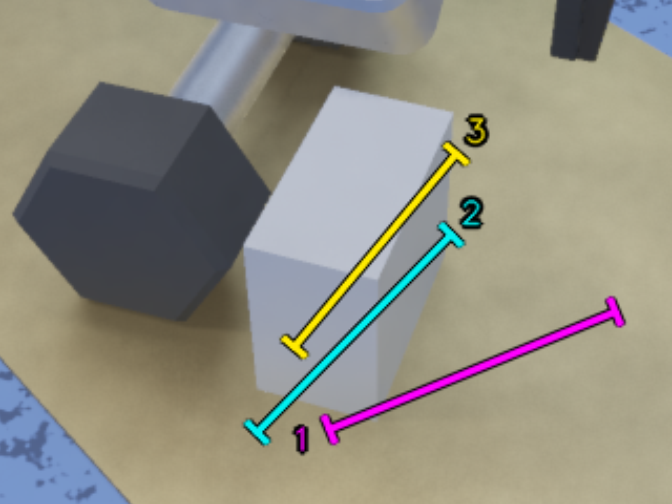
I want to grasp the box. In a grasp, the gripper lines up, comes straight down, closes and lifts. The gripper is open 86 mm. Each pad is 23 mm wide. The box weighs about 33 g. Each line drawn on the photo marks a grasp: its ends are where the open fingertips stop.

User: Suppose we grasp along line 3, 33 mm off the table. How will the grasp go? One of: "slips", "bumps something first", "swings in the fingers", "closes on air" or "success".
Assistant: success
